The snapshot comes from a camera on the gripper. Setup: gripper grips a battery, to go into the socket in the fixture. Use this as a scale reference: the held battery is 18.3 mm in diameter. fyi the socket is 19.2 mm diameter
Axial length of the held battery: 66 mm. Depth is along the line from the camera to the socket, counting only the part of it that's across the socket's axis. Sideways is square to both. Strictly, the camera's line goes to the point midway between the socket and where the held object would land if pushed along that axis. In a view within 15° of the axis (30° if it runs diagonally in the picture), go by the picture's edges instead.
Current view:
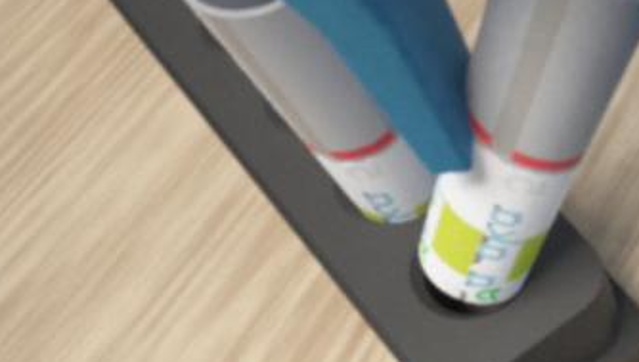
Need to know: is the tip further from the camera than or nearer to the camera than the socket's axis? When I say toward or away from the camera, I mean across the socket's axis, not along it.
nearer

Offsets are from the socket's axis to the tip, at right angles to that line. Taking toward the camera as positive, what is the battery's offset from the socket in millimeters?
3.0 mm

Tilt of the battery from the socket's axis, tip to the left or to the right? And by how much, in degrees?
29° left

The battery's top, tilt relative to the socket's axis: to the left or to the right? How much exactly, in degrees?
29° right

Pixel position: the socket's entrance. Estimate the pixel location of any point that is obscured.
(471, 264)

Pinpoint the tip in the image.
(473, 261)

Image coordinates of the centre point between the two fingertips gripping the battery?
(572, 105)

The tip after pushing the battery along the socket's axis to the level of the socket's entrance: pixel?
(482, 274)

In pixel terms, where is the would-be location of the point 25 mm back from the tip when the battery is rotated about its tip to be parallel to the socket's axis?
(416, 173)
